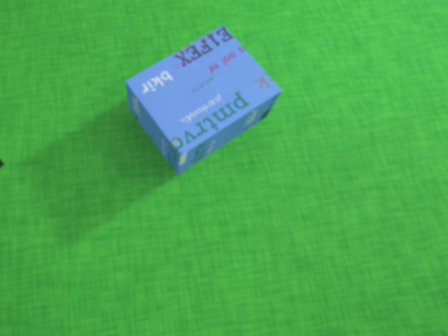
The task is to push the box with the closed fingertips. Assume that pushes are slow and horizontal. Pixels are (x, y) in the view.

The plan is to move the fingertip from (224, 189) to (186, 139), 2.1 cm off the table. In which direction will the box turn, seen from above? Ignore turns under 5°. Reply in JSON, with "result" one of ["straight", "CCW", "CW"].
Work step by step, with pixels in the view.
In the view, it goes mostly up.
The center of mass is at (200, 99). Projected to the push's height, it's at (201, 94).
The push's line passes left of the center of mass.
Pushing up, left of the center of mass, turns it clockwise.
Answer: {"result": "CW"}
